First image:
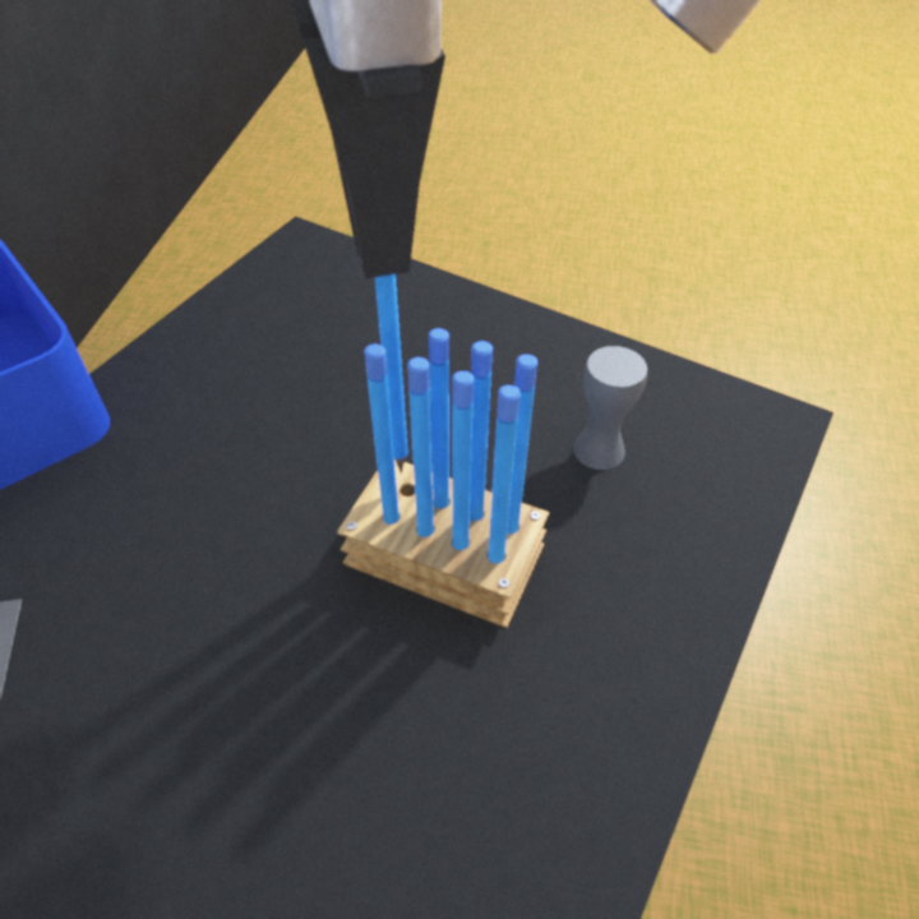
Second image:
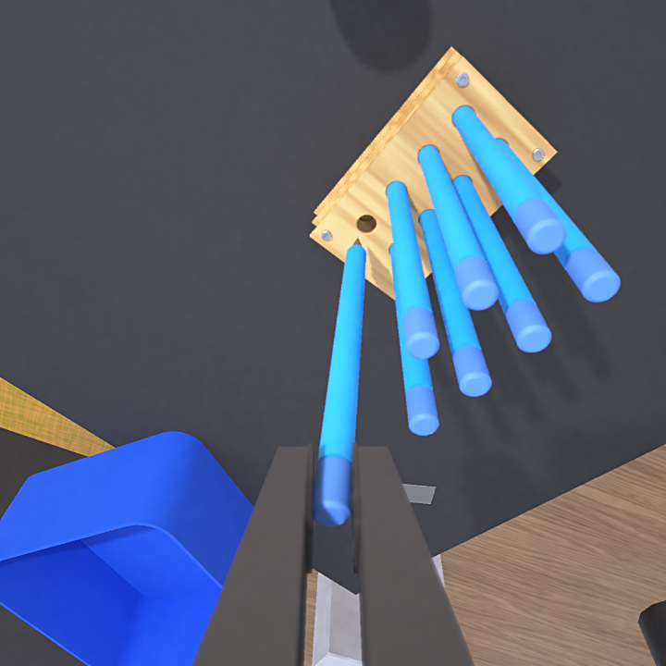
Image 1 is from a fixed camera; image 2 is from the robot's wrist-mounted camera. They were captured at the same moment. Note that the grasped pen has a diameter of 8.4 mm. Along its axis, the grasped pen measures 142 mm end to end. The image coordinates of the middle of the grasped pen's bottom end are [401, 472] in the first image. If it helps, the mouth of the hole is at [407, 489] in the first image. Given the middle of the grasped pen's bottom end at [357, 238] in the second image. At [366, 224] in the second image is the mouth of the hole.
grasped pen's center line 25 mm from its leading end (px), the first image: [398, 439]
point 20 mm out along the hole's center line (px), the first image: [406, 465]
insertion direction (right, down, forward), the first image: [-0.01, 0.65, 0.76]
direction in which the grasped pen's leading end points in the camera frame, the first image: [0.00, 0.68, 0.74]
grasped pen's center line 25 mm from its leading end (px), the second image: [355, 265]
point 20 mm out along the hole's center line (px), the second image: [367, 244]
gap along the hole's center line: 0.0102 m
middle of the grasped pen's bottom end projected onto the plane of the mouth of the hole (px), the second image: [357, 229]
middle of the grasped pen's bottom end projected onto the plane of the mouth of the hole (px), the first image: [402, 484]
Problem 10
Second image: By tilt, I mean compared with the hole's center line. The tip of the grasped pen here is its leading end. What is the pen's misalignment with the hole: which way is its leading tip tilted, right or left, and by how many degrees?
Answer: Right, 2 degrees
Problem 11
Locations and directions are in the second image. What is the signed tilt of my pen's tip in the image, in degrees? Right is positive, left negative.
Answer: 2°
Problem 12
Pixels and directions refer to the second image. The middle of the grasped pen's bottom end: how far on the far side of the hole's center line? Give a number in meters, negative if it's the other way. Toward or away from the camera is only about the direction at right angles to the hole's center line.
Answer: 0.0021
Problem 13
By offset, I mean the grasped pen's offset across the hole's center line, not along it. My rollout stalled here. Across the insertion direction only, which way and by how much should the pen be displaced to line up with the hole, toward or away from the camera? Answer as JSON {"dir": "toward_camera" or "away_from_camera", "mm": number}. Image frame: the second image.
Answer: {"dir": "toward_camera", "mm": 2.1}
